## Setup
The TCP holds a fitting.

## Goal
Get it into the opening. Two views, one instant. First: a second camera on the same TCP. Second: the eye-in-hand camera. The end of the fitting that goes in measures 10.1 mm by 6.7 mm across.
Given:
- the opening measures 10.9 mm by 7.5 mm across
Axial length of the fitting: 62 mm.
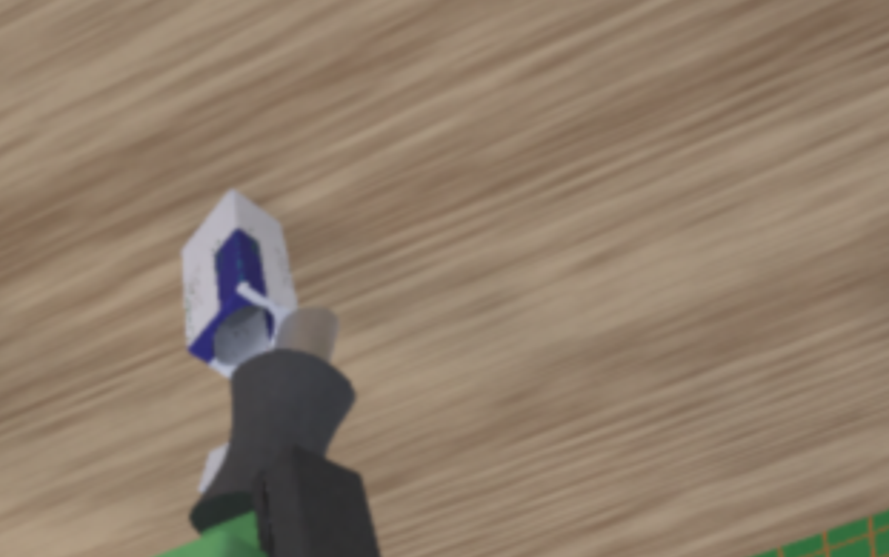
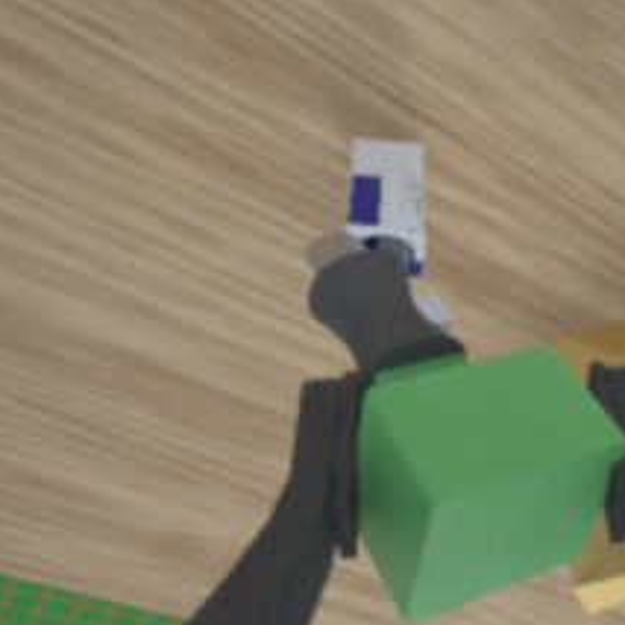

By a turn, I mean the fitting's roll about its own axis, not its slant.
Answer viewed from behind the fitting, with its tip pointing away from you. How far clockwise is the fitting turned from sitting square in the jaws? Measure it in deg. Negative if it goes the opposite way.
12
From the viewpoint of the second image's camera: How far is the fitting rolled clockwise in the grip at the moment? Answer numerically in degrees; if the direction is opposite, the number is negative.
12
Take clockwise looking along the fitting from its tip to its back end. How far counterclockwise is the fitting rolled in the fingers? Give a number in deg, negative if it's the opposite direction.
12
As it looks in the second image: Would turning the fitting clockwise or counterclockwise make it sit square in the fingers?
counterclockwise
